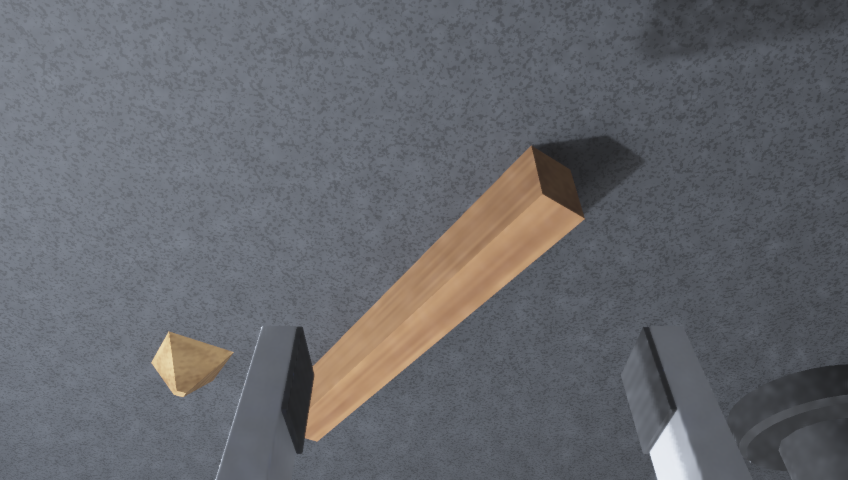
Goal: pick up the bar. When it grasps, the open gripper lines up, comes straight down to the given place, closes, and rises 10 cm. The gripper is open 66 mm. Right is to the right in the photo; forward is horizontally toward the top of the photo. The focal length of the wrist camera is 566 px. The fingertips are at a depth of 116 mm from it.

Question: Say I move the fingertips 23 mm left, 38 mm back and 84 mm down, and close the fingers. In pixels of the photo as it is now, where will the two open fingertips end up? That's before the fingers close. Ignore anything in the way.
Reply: (293, 213) and (478, 213)

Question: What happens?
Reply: A finger hits the bar on the way in.

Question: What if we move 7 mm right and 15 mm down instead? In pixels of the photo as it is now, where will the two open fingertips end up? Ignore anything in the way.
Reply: (349, 295) and (644, 295)

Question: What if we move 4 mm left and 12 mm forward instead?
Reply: (281, 315) and (628, 315)

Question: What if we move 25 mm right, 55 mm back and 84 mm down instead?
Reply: (426, 246) and (600, 246)
